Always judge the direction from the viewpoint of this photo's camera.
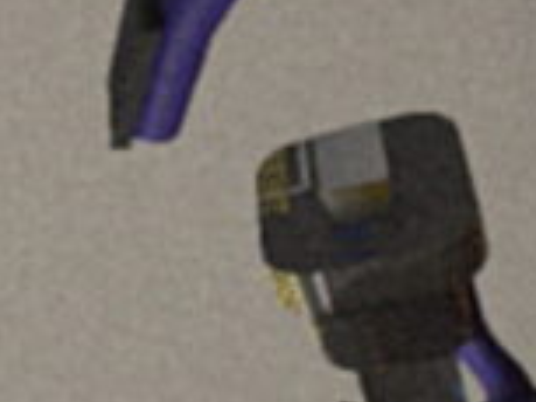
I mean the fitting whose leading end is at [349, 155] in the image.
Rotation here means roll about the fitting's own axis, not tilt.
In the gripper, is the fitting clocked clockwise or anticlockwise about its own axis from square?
Anticlockwise
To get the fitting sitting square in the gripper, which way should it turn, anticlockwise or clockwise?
Clockwise
